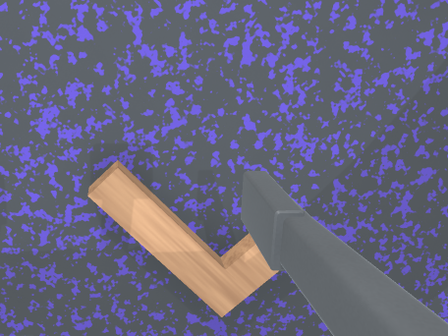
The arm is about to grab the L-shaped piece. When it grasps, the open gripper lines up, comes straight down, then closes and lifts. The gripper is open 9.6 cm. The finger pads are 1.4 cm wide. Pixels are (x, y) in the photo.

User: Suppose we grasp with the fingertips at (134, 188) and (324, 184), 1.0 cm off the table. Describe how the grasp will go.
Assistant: A finger hits the L-shaped piece on the way in.
